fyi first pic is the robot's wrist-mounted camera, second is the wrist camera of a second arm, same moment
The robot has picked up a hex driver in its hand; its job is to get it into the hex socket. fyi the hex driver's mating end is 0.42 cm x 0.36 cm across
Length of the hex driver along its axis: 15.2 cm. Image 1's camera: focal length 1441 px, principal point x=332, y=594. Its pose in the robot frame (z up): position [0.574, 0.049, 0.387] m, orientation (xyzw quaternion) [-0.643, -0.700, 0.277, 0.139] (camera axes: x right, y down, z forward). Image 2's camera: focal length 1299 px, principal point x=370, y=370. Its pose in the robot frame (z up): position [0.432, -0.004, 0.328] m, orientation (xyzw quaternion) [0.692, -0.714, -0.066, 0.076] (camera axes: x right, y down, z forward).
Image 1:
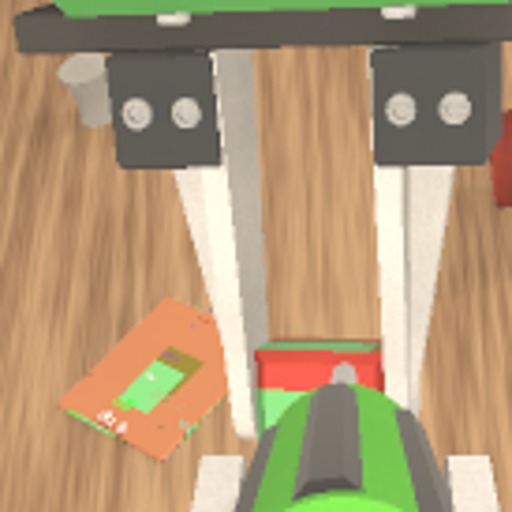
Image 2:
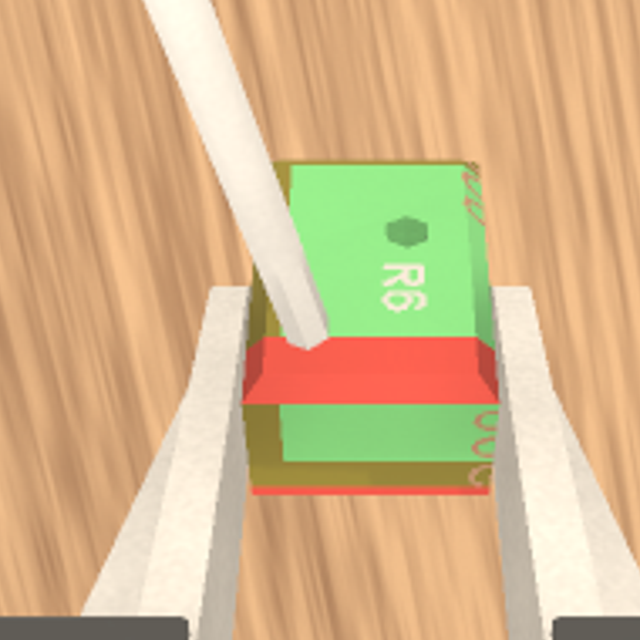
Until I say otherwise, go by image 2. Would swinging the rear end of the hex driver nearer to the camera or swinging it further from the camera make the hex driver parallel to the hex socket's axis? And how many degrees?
4° further
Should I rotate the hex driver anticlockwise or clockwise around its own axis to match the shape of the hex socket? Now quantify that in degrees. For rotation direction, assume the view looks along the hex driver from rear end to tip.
Hard to tell from this view: probably between 24° clockwise and 5° anticlockwise. I'd look again from closer, or from another side.
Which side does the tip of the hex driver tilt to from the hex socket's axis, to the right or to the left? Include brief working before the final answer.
Tip at x=309, y=333
30 mm back along its center line: x=205, y=71
If it were straight, that would be at x=294, y=46
The difference has a component of 88.8 px to the left
At about 14.09 px/mm, that's 88.8 / 14.09 = 6.3 mm
Its rear end leans asin(6.3 / 30) = 12° that way, so its tip points to the right
So: right
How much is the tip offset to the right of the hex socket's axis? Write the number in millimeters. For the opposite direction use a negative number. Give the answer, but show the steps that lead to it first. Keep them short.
Tip at x=309, y=333, hex socket at x=407, y=231
Gap along the axis ≈ 4.6 mm
Pushed straight in, it lands at x=311, y=367
Its miss has a component of 96.5 px to the left
Scale that way ≈ 10.43 px/mm
Offset = 96.5 / 10.43 = 9.3 mm
So: -9.3
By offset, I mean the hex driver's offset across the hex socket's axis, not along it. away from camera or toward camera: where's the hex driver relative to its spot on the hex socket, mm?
toward camera, 18.1 mm
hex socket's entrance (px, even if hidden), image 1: x=300, y=473
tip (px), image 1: x=344, y=374
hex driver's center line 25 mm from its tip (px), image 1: x=344, y=392
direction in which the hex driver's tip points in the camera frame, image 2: [0.21, 0.60, 0.78]
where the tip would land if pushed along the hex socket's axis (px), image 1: x=350, y=369
